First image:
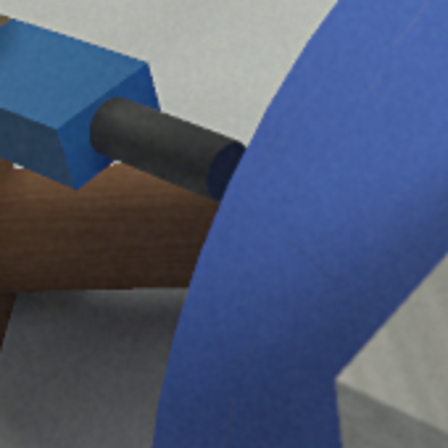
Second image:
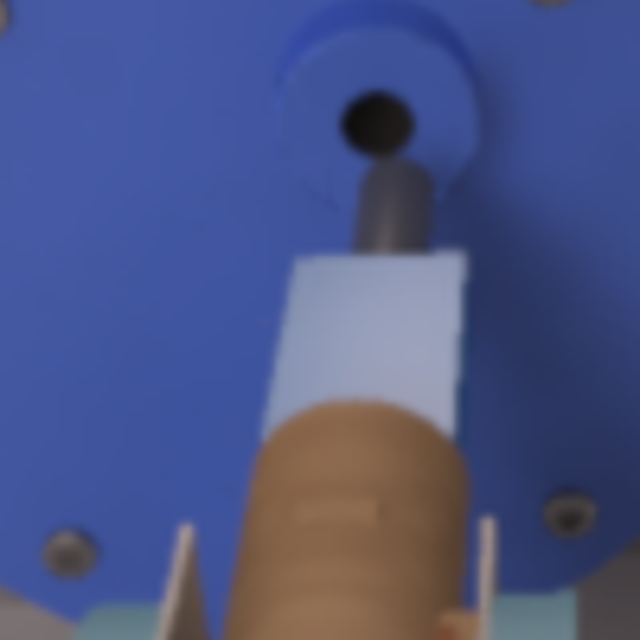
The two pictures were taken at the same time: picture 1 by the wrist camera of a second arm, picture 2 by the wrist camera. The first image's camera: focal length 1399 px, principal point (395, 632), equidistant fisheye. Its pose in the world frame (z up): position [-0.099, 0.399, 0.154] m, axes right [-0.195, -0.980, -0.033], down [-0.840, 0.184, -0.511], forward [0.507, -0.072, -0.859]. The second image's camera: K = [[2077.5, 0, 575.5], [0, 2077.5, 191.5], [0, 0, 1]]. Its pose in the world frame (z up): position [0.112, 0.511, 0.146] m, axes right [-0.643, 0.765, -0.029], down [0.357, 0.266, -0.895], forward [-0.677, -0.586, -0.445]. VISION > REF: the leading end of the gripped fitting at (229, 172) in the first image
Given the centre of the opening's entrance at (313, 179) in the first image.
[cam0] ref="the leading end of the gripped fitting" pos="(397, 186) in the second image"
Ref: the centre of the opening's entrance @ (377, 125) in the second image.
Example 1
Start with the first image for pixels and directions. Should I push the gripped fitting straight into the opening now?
Not yet. Swing the gripped fitting's back end 7° to the near side, pivoting on its tip. Move the gripped fitting 2.2 mm toward the top of the picture. Then push it straight in.
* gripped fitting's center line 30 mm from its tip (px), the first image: (29, 94)
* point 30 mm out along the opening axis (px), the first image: (71, 88)
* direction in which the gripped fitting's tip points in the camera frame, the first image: [0.78, 0.47, -0.41]
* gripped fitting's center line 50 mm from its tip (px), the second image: (347, 599)
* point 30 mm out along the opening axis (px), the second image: (382, 291)
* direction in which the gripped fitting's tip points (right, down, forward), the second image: [-0.01, -0.52, 0.85]
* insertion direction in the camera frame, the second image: [-0.10, -0.44, 0.89]
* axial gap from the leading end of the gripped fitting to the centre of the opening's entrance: 8.8 mm
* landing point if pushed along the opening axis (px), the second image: (395, 142)
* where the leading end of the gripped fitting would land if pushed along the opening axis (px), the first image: (305, 202)
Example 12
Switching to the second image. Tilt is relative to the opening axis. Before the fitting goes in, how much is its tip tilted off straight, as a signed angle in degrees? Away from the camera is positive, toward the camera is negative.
-5°
